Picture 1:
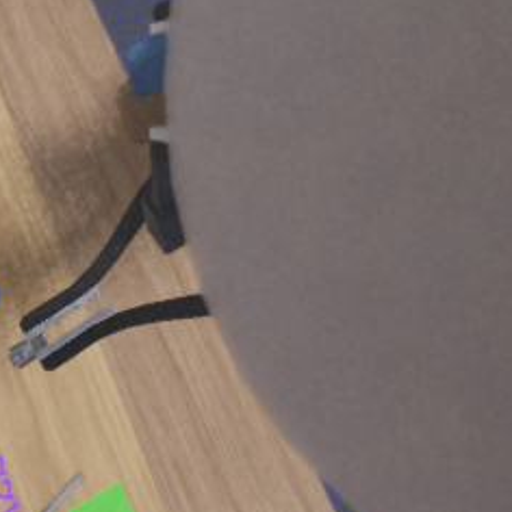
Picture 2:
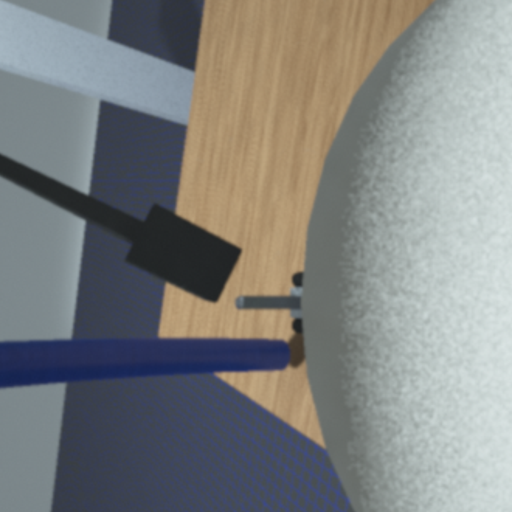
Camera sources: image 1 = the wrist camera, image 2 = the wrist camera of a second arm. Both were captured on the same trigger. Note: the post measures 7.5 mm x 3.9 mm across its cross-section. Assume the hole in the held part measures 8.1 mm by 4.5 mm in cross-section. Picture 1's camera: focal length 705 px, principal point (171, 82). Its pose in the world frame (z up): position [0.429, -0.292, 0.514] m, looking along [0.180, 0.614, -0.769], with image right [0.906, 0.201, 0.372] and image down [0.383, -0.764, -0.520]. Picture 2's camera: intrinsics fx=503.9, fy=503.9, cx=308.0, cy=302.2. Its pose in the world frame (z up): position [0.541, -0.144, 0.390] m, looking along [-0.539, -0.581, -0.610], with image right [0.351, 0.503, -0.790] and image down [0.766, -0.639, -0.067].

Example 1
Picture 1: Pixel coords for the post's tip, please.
(22, 353)
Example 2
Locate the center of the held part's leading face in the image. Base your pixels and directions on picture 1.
(177, 229)
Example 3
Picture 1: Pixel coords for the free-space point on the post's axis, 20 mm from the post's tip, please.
(19, 355)
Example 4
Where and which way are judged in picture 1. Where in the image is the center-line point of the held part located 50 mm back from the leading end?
(163, 113)
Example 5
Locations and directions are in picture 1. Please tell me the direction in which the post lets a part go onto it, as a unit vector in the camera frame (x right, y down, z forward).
[-0.16, 0.33, 0.93]
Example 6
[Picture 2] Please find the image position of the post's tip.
(236, 302)
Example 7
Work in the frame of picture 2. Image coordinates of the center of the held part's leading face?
(223, 276)
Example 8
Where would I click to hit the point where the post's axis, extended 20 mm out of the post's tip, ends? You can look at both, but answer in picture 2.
(165, 302)
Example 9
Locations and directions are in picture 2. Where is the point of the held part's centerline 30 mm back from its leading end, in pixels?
(62, 196)
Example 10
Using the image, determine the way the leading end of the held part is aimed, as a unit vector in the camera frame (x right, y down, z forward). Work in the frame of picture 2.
[0.84, 0.43, 0.32]
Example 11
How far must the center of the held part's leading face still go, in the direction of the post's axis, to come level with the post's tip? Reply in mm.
12.6 mm
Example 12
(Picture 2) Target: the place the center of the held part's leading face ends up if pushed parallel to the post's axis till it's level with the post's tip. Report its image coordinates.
(288, 277)
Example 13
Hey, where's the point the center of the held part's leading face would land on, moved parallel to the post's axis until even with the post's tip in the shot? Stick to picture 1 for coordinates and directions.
(170, 235)
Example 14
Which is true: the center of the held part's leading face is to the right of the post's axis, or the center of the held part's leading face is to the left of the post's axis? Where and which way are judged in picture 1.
Right
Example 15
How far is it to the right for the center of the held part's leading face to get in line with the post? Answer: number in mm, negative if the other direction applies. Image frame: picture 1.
-39.9
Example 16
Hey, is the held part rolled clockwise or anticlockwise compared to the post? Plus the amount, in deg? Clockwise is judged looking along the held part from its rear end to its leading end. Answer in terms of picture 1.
Clockwise, 2 degrees
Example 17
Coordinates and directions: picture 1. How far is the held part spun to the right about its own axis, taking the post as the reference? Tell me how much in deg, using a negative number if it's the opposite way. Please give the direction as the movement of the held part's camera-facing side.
-2
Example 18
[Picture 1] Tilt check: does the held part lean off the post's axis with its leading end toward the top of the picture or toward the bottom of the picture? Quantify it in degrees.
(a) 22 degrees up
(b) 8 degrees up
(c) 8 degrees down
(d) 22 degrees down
d
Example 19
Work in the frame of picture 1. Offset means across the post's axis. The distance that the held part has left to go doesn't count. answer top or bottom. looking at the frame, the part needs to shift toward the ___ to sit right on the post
bottom
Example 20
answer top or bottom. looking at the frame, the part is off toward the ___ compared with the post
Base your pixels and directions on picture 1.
top
